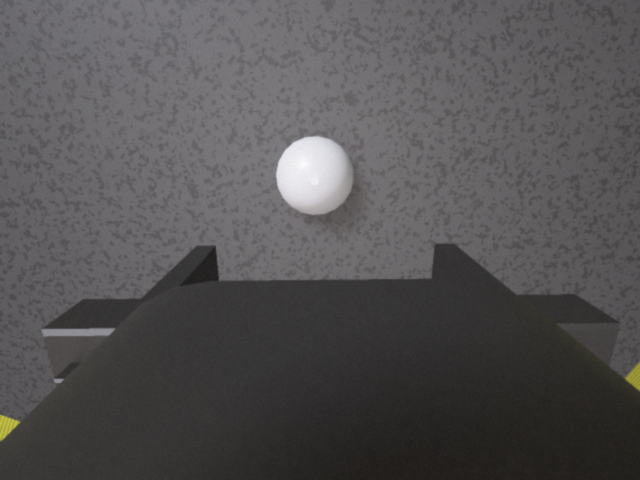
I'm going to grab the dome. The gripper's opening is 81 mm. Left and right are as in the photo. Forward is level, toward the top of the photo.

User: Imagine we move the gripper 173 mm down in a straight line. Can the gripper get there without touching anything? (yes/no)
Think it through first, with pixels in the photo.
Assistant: Path of the gripper's tip: (325, 272) to (320, 195)
Height above the table: 164 mm to -8 mm
After 165 mm, a finger hits the table at (378, 183).
Answer: no
